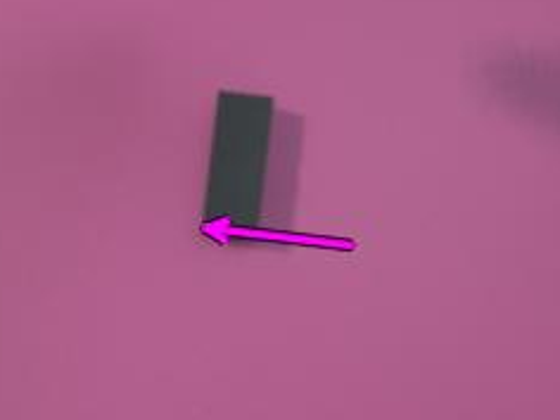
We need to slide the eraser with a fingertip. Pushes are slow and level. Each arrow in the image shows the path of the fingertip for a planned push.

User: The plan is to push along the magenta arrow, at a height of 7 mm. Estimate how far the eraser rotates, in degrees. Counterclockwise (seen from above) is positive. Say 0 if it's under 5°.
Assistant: -45
